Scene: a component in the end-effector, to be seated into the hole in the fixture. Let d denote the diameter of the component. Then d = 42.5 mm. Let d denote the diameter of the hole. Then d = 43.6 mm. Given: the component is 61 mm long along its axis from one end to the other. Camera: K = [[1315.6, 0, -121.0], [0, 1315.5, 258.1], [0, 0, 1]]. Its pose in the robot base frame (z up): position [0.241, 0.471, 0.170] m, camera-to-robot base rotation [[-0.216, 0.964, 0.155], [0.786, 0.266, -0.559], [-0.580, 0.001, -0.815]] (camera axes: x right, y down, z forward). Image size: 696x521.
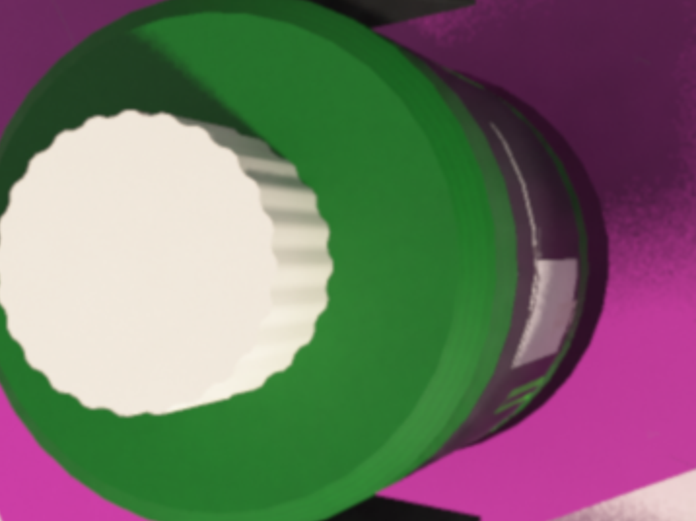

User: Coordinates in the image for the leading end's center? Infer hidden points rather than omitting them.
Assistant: [368, 261]
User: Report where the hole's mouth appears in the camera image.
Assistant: [386, 260]
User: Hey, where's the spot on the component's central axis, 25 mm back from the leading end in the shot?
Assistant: [293, 262]
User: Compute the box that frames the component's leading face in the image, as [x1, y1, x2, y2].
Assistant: [198, 83, 567, 440]
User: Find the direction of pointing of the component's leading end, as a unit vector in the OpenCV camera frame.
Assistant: [0.58, 0.00, 0.81]
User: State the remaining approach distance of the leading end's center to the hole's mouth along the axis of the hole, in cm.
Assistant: Hard to tell when looking along the axis: probably 0.20 to 1.90 cm. A look from the side would settle it.
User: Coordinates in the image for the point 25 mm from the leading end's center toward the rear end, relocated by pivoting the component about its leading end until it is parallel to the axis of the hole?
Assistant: [293, 262]
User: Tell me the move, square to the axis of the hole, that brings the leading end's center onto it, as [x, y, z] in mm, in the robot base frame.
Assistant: [-0.2, 0.4, 0.0]
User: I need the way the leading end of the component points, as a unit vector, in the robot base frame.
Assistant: [0.00, 0.00, -1.00]
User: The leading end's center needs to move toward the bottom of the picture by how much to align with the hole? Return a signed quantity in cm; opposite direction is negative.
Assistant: -0.01
